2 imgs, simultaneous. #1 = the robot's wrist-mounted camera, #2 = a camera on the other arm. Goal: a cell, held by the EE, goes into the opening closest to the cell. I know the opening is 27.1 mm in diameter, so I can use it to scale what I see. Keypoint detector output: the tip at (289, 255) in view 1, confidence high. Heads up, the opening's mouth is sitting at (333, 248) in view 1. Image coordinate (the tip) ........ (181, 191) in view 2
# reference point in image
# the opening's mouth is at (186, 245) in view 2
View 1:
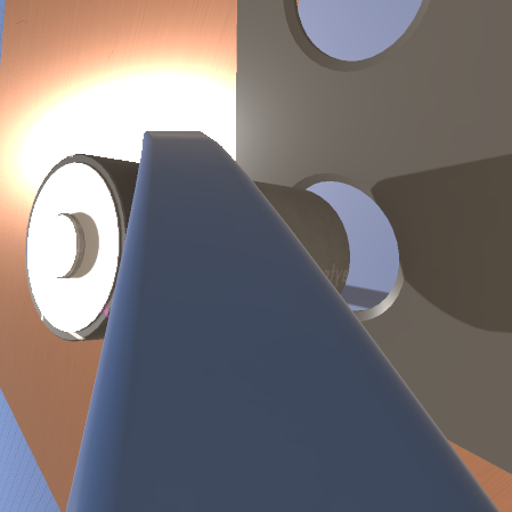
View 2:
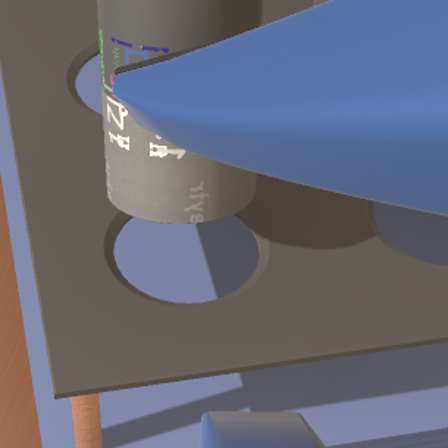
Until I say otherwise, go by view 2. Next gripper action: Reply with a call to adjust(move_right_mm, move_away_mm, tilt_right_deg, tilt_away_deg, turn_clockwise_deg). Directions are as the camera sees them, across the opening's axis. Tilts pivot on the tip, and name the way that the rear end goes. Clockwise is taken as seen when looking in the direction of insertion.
adjust(1.3, -0.9, 2, -16, 0)
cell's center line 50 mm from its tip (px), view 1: (67, 246)
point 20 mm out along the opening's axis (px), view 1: (263, 273)
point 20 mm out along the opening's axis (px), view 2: (189, 159)
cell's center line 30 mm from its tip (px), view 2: (180, 15)
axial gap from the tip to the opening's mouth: 12.0 mm
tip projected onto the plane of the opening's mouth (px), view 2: (179, 241)
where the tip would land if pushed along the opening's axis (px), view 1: (329, 241)
